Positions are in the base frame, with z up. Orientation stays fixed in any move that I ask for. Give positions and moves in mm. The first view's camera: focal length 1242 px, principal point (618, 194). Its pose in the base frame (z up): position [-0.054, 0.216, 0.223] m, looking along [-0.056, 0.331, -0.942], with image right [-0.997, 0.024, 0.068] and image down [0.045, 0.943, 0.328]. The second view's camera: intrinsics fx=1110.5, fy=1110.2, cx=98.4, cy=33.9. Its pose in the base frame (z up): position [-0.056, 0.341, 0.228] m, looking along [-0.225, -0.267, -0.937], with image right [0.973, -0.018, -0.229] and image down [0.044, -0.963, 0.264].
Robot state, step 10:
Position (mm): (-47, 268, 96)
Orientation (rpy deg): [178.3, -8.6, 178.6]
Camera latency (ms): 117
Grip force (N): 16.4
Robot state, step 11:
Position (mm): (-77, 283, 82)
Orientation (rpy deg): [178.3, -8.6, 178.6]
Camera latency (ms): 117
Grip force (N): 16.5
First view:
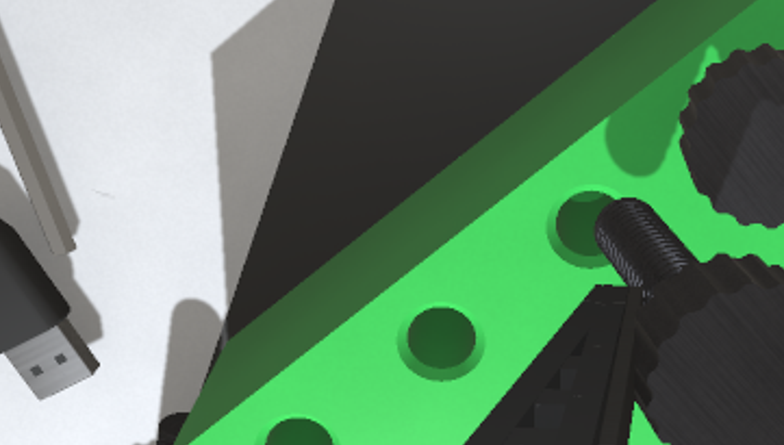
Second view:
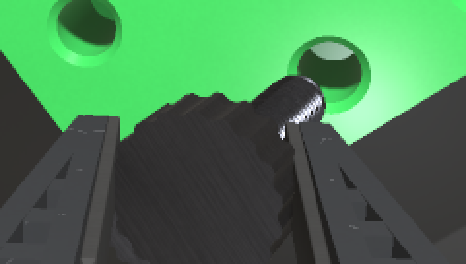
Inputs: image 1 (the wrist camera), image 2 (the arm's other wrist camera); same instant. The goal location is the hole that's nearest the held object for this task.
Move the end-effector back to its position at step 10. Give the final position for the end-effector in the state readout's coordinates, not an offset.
(-47, 268, 96)
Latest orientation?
[178.3, -8.6, 178.6]
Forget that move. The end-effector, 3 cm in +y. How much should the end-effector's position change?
(0, 30, 0)
